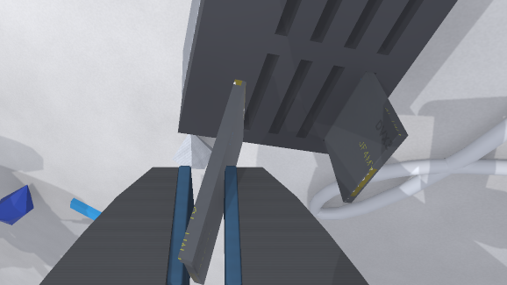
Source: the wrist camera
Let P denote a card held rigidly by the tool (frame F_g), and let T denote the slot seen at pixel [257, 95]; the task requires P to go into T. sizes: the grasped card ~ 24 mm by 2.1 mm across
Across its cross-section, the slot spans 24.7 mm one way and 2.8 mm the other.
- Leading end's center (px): (239, 113)
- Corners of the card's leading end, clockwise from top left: (235, 78), (246, 80), (243, 140), (234, 138)
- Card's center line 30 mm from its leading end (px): (196, 261)
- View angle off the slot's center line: 42°
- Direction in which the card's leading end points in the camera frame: [0.27, -0.79, 0.55]
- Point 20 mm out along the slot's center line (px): (266, 161)
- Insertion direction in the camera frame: [0.00, -0.65, 0.76]
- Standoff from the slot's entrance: 10.4 mm
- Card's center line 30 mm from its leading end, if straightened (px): (249, 254)
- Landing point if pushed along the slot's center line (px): (237, 82)
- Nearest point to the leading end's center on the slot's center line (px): (261, 126)
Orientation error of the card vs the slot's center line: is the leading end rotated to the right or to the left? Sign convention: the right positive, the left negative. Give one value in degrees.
18
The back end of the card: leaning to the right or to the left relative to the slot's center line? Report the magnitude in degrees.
Left, 18°
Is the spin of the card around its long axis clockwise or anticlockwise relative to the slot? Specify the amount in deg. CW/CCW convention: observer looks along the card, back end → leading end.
Anticlockwise, 12°
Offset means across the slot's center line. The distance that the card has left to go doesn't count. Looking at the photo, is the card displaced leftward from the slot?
Yes
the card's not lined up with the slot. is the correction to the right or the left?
to the right
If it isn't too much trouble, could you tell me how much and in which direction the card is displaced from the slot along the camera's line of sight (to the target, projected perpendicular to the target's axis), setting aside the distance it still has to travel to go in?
4.6 mm toward the camera
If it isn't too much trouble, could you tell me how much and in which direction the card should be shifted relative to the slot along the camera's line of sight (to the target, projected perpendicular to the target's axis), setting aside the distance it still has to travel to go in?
4.6 mm away from the camera
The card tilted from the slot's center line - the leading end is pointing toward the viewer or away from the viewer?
Toward
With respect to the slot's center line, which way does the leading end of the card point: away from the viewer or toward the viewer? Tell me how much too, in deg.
Toward, 12°
